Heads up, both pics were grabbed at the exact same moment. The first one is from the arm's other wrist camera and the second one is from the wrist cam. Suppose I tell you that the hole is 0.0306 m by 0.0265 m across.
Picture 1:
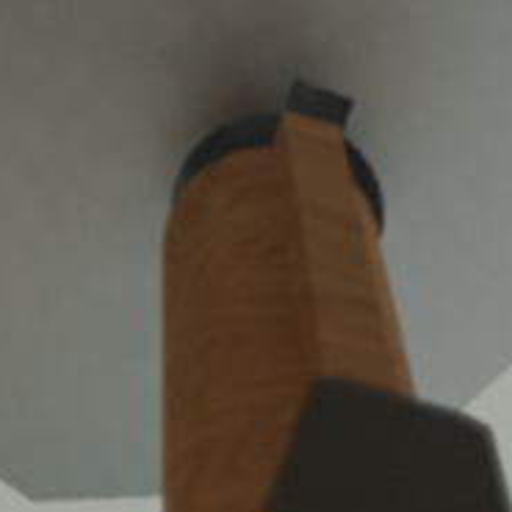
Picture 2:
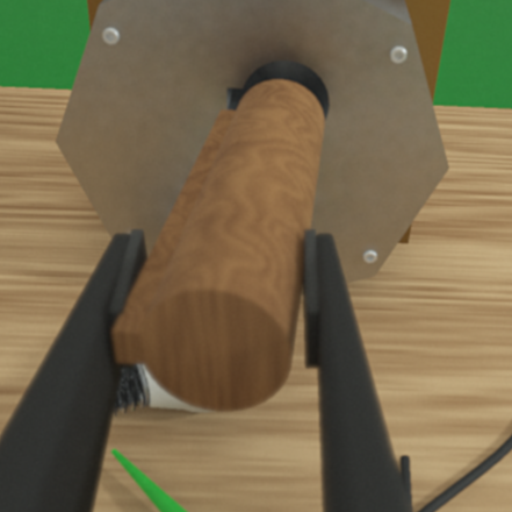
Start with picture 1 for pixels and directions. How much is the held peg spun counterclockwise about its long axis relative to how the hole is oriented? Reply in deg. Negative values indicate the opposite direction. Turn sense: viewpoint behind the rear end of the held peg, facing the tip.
+3
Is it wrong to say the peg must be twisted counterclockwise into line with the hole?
Yes
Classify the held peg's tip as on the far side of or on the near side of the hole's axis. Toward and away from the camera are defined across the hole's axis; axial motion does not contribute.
near side
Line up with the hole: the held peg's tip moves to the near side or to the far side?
far side
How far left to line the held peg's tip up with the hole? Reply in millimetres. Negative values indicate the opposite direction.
-0.6
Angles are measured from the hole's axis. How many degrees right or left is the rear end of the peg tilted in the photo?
4° right.
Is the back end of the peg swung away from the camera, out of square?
No
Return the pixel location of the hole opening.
(278, 215)
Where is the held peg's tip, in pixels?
(271, 250)
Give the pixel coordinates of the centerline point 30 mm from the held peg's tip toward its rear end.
(286, 373)
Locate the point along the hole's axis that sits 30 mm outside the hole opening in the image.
(273, 333)
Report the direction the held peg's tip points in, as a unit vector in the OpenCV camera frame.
[-0.15, -0.57, 0.81]
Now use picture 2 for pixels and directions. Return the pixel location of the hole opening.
(284, 103)
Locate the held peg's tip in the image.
(279, 123)
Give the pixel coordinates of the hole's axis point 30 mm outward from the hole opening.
(279, 149)
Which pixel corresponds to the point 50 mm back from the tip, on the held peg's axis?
(256, 205)
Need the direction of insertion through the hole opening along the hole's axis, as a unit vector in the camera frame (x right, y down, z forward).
[0.05, -0.56, 0.83]
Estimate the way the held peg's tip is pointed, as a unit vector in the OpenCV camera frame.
[0.09, -0.51, 0.86]
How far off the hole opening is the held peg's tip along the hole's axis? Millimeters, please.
11.8 mm
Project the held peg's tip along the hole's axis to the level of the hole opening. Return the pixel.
(282, 106)
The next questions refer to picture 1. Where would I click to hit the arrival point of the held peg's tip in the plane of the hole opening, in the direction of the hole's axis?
(273, 207)
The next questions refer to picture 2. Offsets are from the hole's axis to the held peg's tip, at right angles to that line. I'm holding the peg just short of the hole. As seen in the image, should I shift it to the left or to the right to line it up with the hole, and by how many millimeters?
To the right, 0.7 mm
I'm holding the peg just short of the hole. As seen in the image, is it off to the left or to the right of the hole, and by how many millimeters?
To the left, 0.7 mm
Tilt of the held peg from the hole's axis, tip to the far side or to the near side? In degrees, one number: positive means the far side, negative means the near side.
+3
